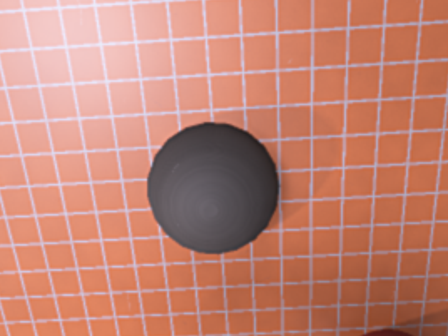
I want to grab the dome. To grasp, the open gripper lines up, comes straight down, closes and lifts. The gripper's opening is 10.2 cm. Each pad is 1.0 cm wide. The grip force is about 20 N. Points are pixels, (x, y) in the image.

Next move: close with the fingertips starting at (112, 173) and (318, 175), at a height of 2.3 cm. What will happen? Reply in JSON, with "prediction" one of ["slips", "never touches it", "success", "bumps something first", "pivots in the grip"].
{"prediction": "slips"}
